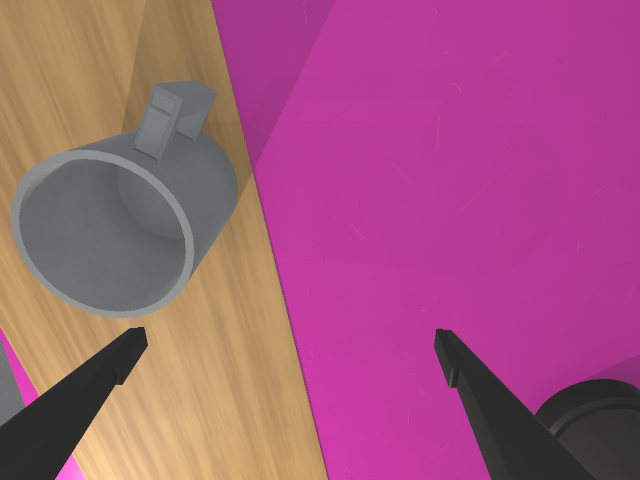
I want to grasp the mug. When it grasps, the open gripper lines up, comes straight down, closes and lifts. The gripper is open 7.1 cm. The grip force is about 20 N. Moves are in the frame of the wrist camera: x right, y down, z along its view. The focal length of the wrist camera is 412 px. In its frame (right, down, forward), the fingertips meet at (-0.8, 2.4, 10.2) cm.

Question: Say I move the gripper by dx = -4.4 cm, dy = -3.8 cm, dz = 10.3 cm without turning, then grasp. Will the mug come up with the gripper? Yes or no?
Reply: Yes

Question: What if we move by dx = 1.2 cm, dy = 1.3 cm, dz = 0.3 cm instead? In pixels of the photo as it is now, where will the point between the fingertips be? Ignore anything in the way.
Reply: (339, 386)

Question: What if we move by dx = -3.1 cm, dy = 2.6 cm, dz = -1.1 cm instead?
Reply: (143, 466)

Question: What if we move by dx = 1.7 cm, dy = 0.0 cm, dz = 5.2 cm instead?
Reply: (345, 305)

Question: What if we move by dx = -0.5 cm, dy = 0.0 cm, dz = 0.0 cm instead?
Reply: (269, 336)

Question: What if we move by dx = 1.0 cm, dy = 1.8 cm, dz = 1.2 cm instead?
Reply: (327, 391)

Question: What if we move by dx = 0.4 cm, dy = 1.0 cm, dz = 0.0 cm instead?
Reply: (306, 375)
